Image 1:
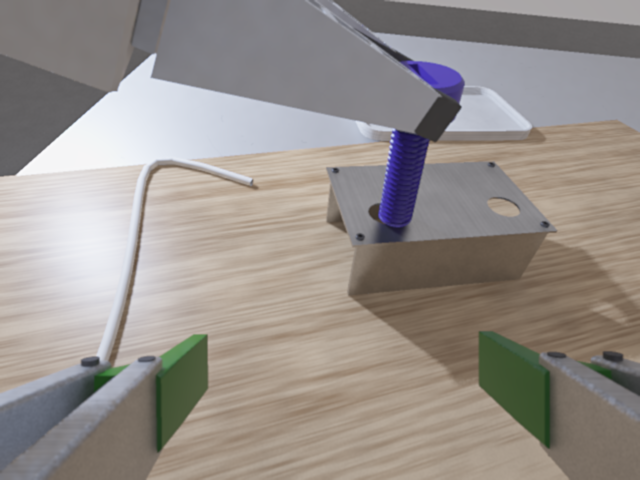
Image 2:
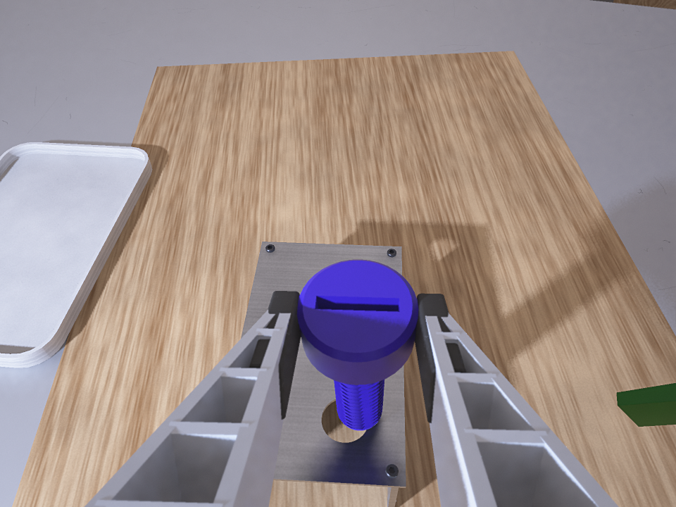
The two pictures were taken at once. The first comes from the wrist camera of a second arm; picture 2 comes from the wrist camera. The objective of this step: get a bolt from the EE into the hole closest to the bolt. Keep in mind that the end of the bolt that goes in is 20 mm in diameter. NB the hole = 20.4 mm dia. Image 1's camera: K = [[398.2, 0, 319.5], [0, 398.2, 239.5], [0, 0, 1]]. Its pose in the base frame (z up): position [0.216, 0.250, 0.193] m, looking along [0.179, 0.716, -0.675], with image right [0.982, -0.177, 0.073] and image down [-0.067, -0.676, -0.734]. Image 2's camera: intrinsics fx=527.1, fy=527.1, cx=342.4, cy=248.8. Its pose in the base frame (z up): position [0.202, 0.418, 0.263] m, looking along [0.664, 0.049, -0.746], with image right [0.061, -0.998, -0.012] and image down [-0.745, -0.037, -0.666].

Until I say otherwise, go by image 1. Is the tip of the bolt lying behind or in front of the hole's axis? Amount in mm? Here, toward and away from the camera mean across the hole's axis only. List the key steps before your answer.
Image 1: tip at (395, 216), hole at (385, 213)
Image 2: tip at (359, 409), hole at (345, 419)
Let g be the gap along the axis, d the offset away from image 1's camera, and s the offset to the right in image 1
s ≈ 6.4 mm
In image 1 it looks -0.8 mm out along the axis: 0.8 g + 0.6 d - 0.01 s = -0.8
In image 2 it looks 6.5 mm across the axis (right is positive): -0.86 d + 0.51 s = 6.5
Solving: g = 1.9 mm, d = -3.8 mm
So: in front, 3.8 mm
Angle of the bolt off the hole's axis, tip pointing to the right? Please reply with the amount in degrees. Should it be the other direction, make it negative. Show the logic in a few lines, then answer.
Tip at (395, 216)
50 mm back along its center line: (410, 139)
If it were straight, that would be at (415, 140)
The difference has a component of 5.1 px to the left
At about 2.01 px/mm, that's 5.1 / 2.01 = 2.5 mm
Its top leans asin(2.5 / 50) = 3° that way, so its tip points to the right
So: 3
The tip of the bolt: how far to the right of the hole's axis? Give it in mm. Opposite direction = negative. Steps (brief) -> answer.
Tip at (395, 216), hole at (385, 213)
Gap along the axis ≈ 1.9 mm
Pushed straight in, it lands at (394, 219)
Its miss has a component of 10.8 px to the right
Scale that way ≈ 1.7 px/mm
Offset = 10.8 / 1.7 = 6.4 mm
So: 6.4
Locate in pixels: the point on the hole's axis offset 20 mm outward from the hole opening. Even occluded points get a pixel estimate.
(391, 185)
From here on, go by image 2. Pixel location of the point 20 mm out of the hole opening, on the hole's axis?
(344, 397)
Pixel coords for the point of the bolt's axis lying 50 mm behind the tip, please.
(358, 353)
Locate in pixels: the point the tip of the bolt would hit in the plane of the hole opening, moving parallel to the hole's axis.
(359, 411)
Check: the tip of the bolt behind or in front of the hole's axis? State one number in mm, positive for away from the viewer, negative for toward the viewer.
3.8
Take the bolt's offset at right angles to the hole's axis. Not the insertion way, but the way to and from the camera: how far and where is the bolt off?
3.8 mm too far from the camera
